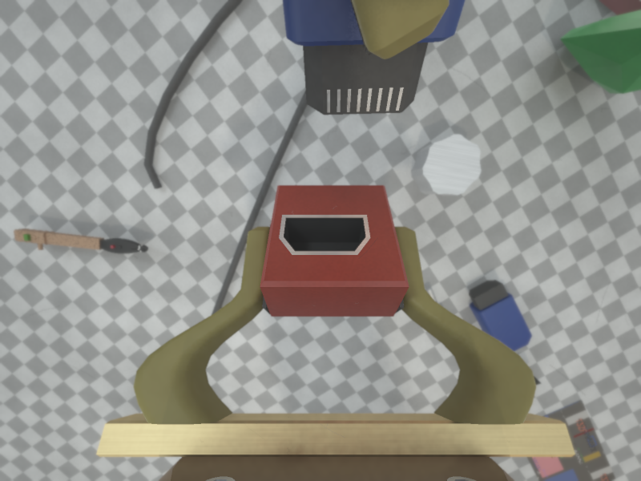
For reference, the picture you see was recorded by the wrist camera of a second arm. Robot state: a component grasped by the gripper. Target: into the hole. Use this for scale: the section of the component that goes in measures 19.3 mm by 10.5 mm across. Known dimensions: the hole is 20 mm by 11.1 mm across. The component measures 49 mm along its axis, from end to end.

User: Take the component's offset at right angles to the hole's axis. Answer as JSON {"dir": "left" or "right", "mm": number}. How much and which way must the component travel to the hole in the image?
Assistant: {"dir": "left", "mm": 5.5}
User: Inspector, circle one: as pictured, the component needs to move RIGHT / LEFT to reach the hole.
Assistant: Left
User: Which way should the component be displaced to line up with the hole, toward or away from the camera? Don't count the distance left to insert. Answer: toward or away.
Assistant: toward
